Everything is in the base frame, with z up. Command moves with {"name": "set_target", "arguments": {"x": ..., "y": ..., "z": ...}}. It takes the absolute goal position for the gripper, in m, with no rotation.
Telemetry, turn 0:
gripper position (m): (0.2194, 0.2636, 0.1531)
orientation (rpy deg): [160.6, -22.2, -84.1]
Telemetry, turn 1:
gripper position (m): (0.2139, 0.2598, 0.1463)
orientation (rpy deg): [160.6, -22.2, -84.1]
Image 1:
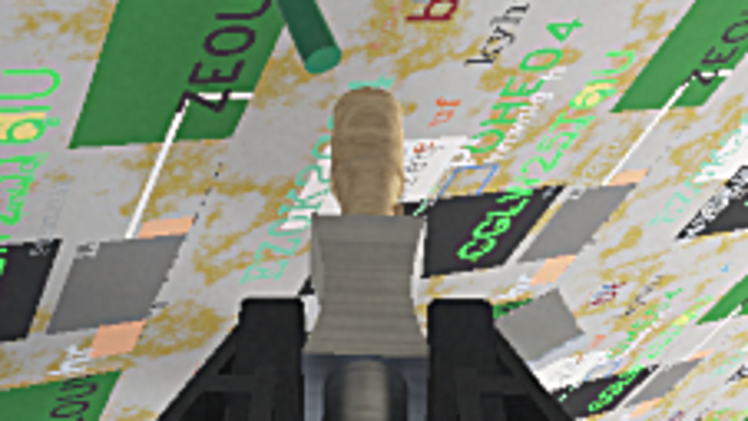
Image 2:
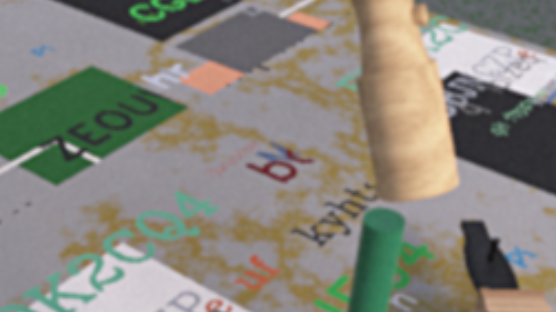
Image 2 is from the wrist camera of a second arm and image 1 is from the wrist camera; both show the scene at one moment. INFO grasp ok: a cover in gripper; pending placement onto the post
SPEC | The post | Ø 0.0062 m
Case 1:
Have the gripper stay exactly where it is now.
{"name": "set_target", "arguments": {"x": 0.2139, "y": 0.2598, "z": 0.1463}}

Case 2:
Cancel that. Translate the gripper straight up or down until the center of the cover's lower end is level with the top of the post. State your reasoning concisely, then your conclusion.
Now at (0.2139, 0.2598, 0.1463)
Move by (0.0000, 0.0000, -0.0089)
x: 0.2139 + 0.0000 = 0.2139
y: 0.2598 + 0.0000 = 0.2598
z: 0.1463 - 0.0089 = 0.1374
Final answer: {"name": "set_target", "arguments": {"x": 0.2139, "y": 0.2598, "z": 0.1374}}
